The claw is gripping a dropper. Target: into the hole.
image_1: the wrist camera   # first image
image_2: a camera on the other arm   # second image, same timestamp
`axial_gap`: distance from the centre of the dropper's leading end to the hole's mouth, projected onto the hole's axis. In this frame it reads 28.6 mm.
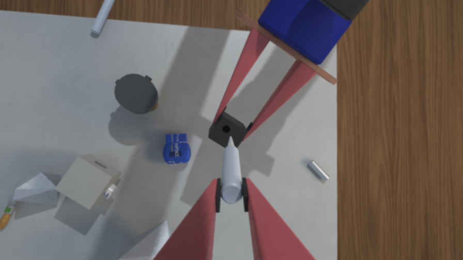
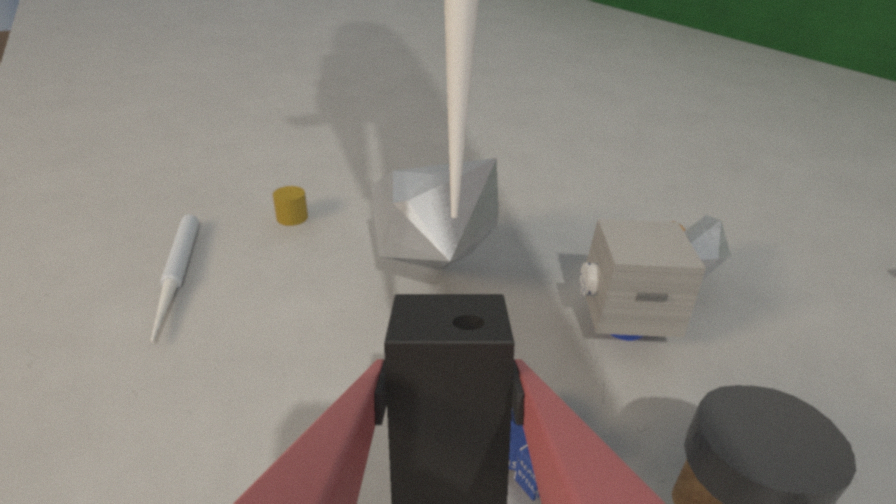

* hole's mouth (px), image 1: (226,129)
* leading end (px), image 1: (230,137)
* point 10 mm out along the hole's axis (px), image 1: (226,131)
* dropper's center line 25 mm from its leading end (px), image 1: (230,143)
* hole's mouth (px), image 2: (468,322)
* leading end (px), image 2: (454,217)
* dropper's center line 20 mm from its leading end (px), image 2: (457,133)
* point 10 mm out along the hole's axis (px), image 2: (468,287)
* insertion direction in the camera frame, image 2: [0.00, 0.94, 0.34]
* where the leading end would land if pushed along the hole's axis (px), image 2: (454,321)
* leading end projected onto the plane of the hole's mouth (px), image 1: (229,131)

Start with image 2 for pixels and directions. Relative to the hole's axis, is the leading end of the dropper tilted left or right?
left

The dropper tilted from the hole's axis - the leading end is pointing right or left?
left

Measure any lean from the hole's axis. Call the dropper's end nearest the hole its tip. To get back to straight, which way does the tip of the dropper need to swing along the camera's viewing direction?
Away from the camera

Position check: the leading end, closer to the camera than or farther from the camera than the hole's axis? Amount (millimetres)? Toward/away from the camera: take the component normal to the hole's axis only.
0 mm
